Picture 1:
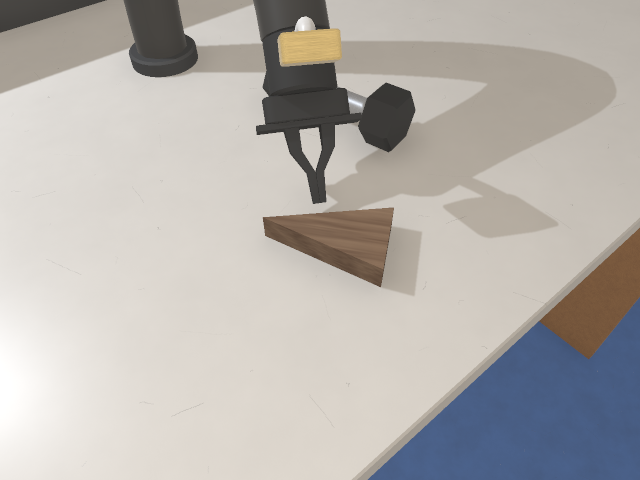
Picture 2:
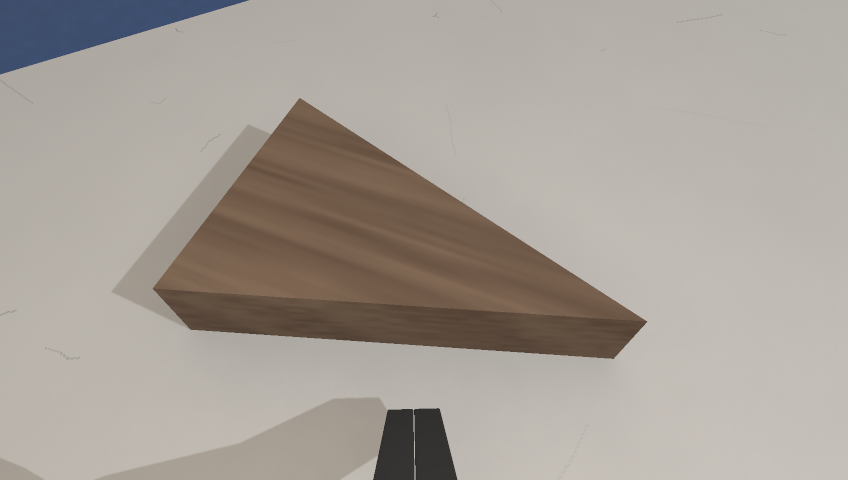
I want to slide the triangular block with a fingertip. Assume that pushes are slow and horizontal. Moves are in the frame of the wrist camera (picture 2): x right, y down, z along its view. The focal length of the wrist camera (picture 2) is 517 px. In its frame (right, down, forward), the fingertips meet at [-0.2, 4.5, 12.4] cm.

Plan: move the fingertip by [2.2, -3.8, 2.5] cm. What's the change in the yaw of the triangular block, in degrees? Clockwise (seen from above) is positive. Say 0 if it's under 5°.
-25
